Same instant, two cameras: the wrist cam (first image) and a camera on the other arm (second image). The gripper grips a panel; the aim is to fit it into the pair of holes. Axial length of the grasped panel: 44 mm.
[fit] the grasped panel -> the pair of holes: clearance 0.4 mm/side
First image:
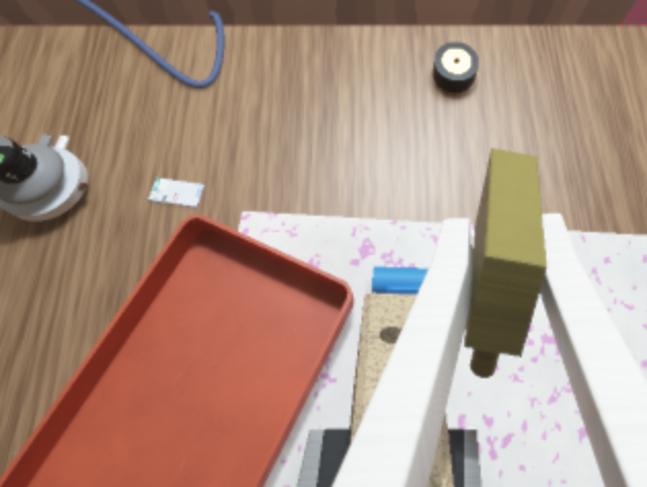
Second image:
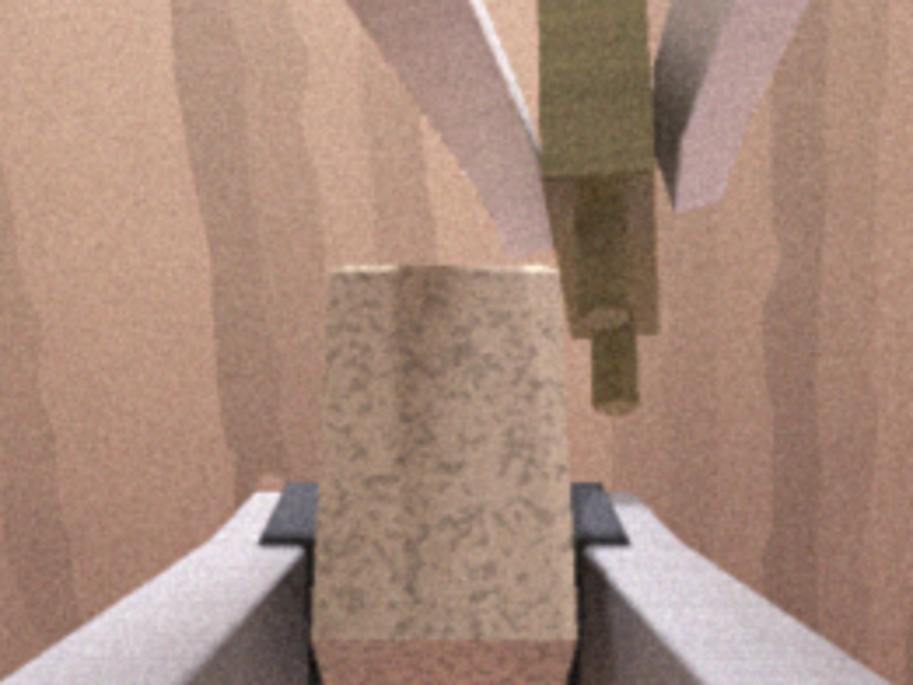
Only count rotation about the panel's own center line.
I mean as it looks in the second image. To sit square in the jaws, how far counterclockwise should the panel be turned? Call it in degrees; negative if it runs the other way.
-2

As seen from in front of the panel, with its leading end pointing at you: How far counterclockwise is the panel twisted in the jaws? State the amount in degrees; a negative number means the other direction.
2
